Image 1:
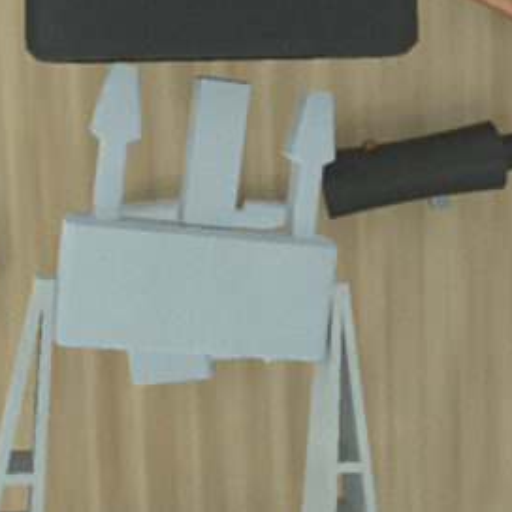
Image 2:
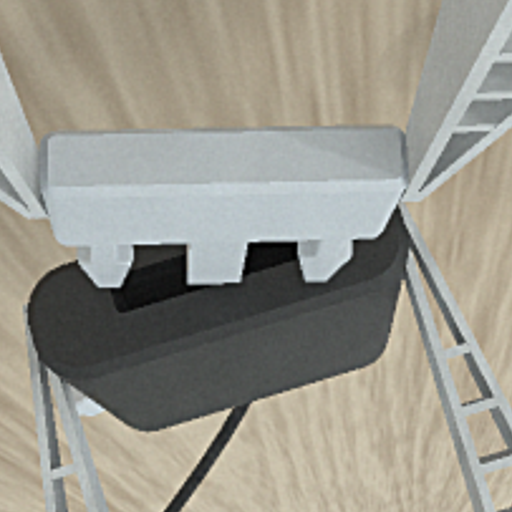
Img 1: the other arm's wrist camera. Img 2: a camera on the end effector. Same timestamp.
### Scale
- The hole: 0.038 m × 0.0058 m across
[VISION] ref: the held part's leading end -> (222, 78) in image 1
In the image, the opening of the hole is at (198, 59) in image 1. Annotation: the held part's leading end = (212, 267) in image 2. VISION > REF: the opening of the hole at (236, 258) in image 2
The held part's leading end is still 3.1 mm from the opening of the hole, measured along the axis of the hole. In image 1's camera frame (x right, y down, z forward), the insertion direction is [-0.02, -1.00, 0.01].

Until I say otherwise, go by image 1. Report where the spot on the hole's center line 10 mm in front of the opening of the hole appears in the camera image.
(199, 125)
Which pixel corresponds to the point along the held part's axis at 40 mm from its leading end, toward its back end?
(189, 343)
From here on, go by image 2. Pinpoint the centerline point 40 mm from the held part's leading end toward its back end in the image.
(226, 159)
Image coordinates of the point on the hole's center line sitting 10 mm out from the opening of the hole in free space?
(230, 239)
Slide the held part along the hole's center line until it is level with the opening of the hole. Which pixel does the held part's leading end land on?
(215, 272)
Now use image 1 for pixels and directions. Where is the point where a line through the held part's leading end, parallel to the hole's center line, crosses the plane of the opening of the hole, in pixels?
(222, 58)
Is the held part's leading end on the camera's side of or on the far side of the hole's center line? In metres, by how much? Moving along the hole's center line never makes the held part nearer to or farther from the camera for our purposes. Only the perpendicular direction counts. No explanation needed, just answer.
camera's side, 0.0012 m
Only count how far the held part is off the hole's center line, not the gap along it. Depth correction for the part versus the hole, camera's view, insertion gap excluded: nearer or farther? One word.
farther
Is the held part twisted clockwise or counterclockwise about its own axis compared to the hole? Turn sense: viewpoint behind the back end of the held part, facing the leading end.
clockwise
